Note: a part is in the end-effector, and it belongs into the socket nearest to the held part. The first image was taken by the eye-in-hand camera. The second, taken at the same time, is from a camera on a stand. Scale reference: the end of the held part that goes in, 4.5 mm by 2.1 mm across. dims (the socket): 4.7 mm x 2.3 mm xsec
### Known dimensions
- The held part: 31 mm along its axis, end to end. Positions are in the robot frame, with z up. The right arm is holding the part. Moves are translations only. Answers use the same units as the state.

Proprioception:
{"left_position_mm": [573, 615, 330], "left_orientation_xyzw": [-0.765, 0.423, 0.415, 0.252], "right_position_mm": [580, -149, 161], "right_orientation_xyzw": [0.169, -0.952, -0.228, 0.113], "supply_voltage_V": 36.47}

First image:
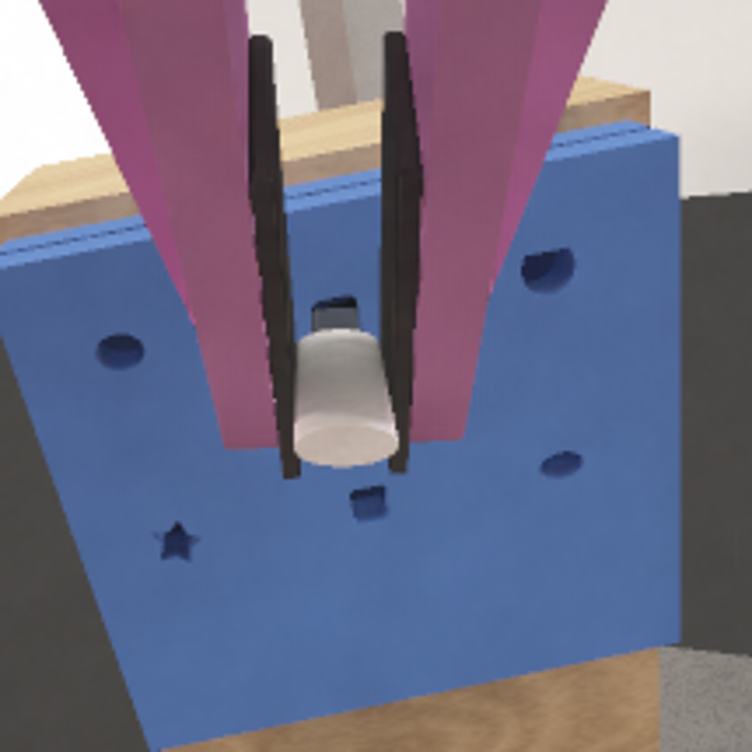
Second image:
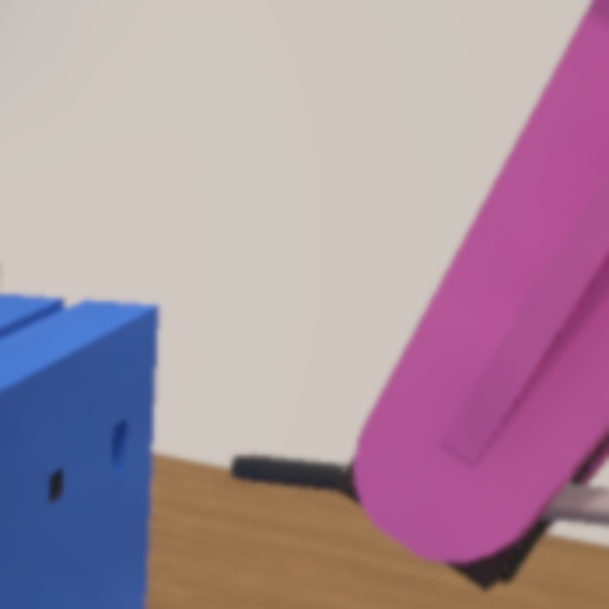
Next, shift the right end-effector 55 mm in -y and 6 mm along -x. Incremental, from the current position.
[-6, -55, 0]
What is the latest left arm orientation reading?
[-0.765, 0.423, 0.415, 0.252]
